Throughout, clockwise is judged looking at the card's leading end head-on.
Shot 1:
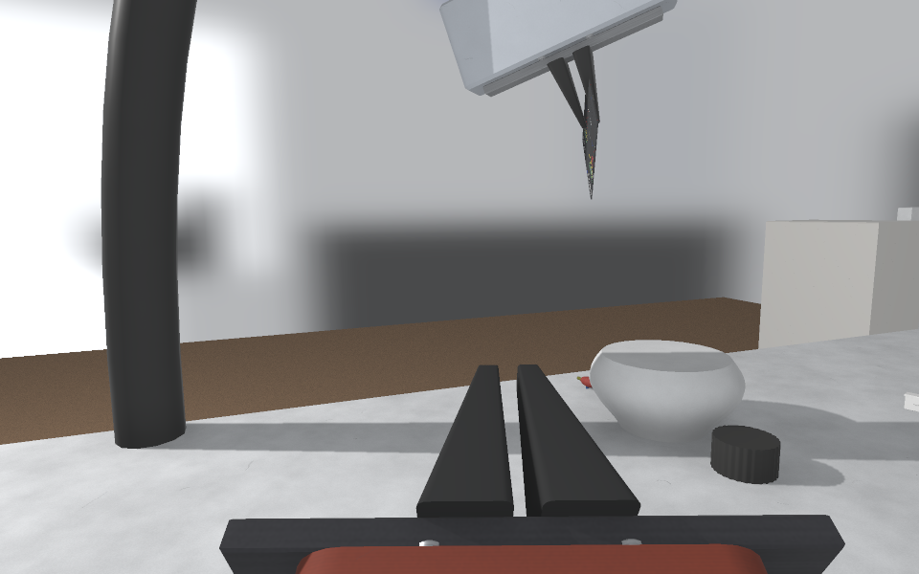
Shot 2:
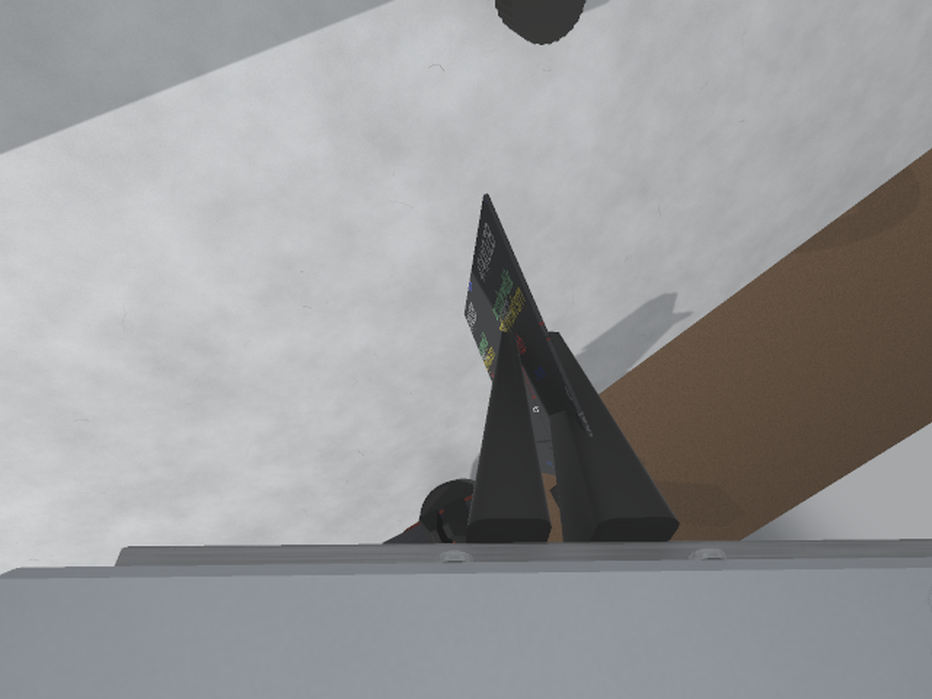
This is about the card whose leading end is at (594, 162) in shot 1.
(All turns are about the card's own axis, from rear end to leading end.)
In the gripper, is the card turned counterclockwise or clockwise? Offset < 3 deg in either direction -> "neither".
Clockwise

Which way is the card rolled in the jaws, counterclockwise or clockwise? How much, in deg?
Clockwise, 22 deg

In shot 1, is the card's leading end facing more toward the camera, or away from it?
Toward
